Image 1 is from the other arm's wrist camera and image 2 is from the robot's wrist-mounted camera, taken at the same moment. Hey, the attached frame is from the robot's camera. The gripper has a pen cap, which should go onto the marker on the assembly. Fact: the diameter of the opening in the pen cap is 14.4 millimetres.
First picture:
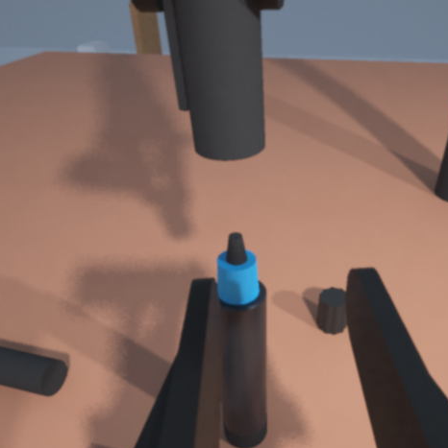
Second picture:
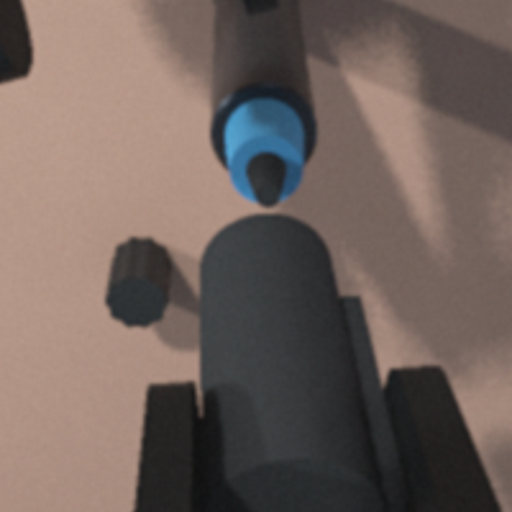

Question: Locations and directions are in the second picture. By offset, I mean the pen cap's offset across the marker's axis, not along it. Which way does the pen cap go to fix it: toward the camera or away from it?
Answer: Away from the camera, 4.6 mm.
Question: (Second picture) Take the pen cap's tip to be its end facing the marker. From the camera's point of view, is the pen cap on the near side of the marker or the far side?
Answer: The near side.
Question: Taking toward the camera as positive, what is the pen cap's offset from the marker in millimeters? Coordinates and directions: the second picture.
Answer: 4.6 mm
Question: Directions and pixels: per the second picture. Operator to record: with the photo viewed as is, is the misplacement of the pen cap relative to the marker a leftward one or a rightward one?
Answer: Leftward
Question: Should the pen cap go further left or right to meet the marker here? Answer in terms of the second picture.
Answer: right
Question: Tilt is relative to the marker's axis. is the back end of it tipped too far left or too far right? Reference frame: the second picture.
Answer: right
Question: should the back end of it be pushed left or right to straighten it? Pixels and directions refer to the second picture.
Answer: left
